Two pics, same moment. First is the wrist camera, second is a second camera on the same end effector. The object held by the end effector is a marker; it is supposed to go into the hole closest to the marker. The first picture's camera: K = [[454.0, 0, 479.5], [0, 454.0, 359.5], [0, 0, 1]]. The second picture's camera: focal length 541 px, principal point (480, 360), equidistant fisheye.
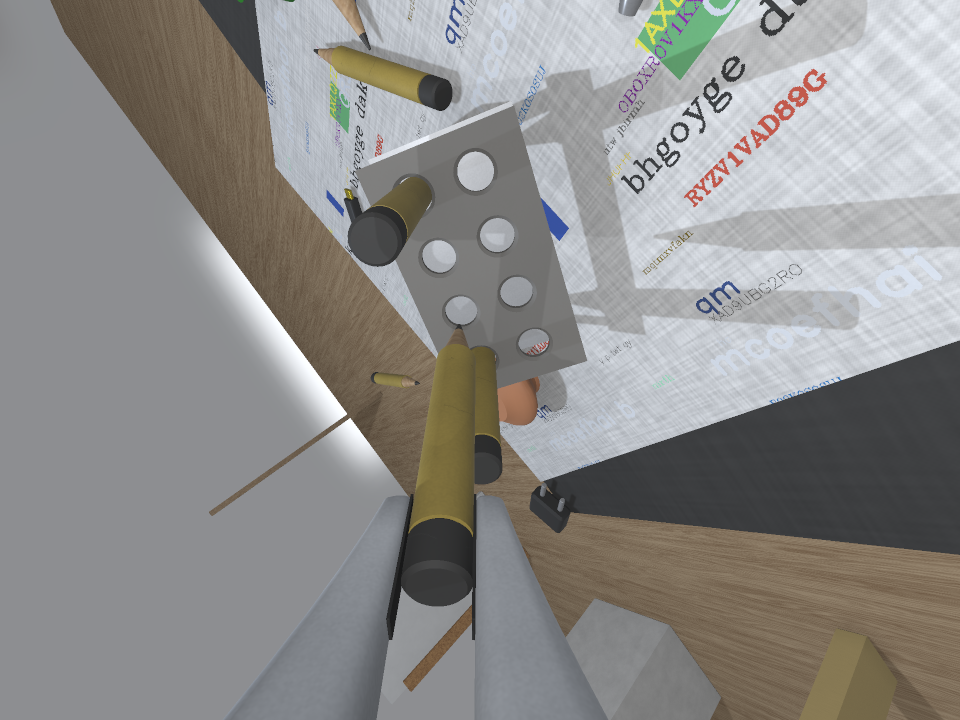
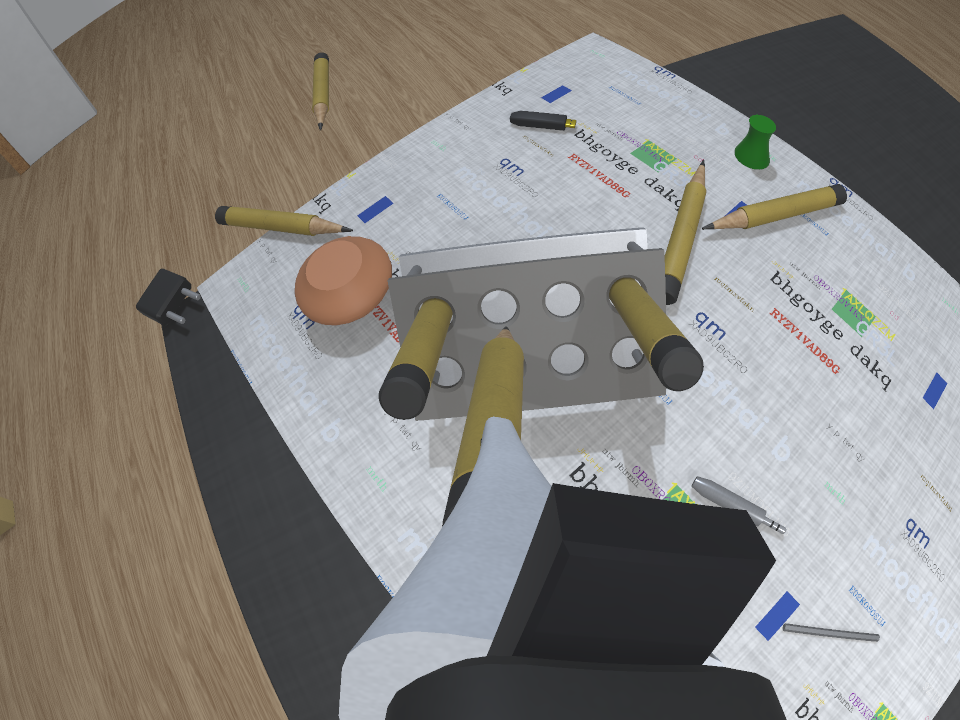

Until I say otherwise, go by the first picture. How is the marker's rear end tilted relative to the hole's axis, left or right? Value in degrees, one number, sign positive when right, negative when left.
0
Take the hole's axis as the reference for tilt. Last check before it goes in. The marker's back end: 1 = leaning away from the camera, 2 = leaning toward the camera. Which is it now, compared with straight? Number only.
1
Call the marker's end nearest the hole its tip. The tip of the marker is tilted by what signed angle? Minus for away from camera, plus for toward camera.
+2°
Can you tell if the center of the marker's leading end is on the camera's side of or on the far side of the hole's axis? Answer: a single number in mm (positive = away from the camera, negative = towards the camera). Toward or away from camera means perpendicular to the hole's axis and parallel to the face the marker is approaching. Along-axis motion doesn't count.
-3
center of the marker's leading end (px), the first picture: (459, 325)
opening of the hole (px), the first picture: (461, 312)
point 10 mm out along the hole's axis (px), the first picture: (460, 321)
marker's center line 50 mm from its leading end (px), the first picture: (453, 393)
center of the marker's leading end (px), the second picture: (506, 328)
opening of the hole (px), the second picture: (498, 308)
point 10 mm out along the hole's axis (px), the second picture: (498, 316)
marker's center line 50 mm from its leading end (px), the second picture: (499, 383)
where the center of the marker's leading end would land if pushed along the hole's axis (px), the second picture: (506, 310)
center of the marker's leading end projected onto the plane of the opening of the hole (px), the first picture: (461, 306)
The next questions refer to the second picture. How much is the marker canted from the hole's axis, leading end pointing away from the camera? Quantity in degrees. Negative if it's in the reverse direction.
0
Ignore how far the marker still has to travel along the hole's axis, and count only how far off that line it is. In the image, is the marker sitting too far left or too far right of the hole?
Right
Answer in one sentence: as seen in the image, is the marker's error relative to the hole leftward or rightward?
Its error is rightward.
